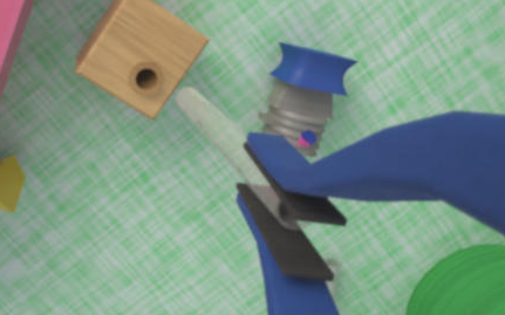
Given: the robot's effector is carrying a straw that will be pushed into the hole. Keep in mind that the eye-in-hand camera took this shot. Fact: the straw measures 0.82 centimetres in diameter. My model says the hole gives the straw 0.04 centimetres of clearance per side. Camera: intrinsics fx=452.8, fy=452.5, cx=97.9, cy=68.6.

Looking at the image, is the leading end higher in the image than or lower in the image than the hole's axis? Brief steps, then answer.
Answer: Leading end at (187, 97), hole at (146, 79)
Gap along the axis ≈ 22.8 mm
Pushed straight in, it lands at (174, 83)
Its miss has a component of 4.5 px down in the image
Scale that way ≈ 2.37 px/mm
Offset = 4.5 / 2.37 = 1.9 mm
So: Lower
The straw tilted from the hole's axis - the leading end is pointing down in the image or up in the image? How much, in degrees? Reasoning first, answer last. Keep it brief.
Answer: Leading end at (187, 97)
50 mm back along its center line: (235, 145)
If it were straight, that would be at (234, 149)
The difference has a component of 3.9 px up in the image
At about 3.73 px/mm, that's 3.9 / 3.73 = 1.0 mm
Its tail end leans asin(1.0 / 50) = 1° that way, so its leading end points down in the image
So: Down, 1°
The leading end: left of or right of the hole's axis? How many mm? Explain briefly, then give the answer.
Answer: Leading end at (187, 97), hole at (146, 79)
Gap along the axis ≈ 22.8 mm
Pushed straight in, it lands at (174, 83)
Its miss has a component of 27.9 px right
Scale that way ≈ 2.42 px/mm
Offset = 27.9 / 2.42 = 11.5 mm
So: Right, 11.5 mm
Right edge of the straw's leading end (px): (198, 97)
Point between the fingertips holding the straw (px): (257, 166)
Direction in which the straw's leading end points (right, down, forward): [-0.05, -0.18, 0.98]
